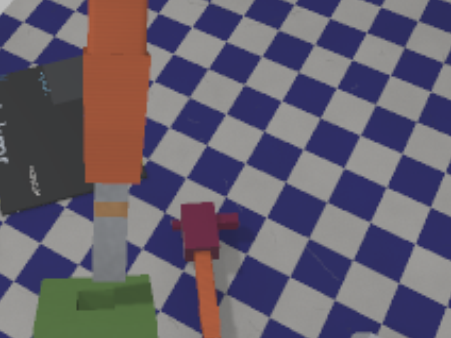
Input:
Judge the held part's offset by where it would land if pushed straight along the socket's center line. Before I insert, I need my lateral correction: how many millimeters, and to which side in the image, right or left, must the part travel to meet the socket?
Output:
1.4 mm, left
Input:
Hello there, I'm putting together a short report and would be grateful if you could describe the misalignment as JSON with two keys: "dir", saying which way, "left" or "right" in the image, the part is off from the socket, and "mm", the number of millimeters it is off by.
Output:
{"dir": "right", "mm": 1.4}
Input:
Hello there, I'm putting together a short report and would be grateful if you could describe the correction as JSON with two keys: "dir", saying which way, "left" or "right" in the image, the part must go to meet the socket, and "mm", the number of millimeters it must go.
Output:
{"dir": "left", "mm": 1.4}
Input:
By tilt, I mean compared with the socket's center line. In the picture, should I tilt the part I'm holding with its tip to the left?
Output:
No
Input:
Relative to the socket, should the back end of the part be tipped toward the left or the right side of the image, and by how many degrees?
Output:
Toward the left side, 4 degrees
